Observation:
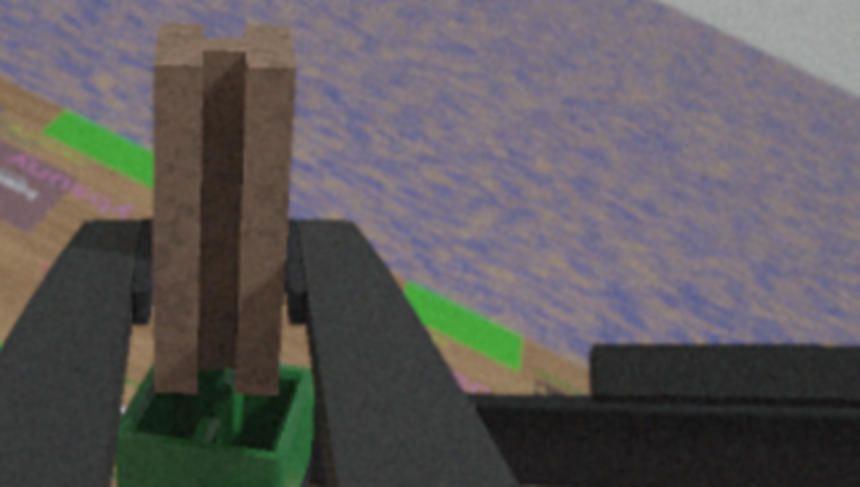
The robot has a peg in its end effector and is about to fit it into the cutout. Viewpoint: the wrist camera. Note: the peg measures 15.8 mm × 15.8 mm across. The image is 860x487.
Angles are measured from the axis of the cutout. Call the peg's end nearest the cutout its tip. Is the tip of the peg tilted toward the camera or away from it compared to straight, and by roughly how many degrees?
Away from the camera, 3°
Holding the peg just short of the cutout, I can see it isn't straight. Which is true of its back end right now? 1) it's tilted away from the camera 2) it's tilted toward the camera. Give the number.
2
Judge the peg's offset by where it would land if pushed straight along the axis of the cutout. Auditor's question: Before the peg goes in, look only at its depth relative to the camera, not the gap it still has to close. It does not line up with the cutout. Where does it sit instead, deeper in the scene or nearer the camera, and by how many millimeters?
Deeper in the scene, 1.7 mm
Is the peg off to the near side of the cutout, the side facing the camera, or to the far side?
far
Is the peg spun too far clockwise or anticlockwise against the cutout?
anticlockwise
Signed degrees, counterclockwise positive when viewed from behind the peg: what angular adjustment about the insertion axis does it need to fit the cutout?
-14
